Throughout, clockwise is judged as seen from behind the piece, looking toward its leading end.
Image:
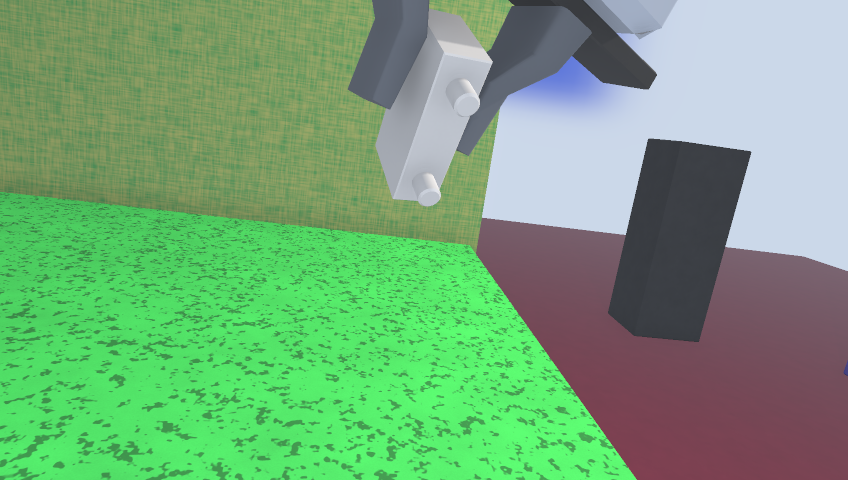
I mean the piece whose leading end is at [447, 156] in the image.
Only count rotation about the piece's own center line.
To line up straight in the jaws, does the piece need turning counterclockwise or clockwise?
counterclockwise
